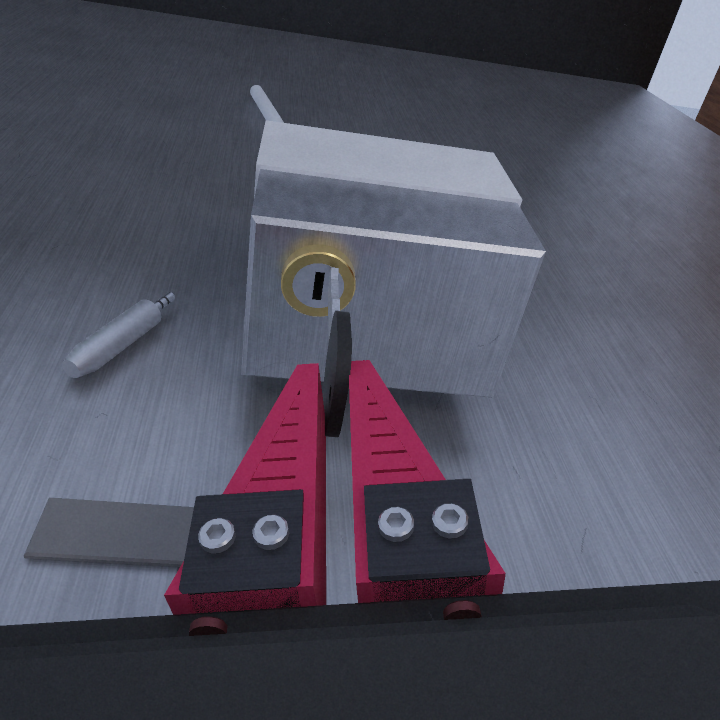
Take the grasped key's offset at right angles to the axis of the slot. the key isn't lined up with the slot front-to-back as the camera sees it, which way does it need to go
back, away from the camera

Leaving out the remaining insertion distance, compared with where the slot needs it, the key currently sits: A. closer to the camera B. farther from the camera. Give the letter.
A

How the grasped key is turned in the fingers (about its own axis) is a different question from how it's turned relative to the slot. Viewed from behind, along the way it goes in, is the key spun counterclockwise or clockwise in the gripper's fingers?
clockwise

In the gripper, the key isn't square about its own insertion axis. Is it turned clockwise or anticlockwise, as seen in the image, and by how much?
clockwise, 12.0°

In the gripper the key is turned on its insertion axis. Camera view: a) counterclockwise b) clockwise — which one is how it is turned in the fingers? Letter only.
b

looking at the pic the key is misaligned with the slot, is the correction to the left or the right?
to the left

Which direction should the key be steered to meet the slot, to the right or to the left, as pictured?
It should be steered to the left.

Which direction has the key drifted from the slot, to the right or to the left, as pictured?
It has drifted to the right.
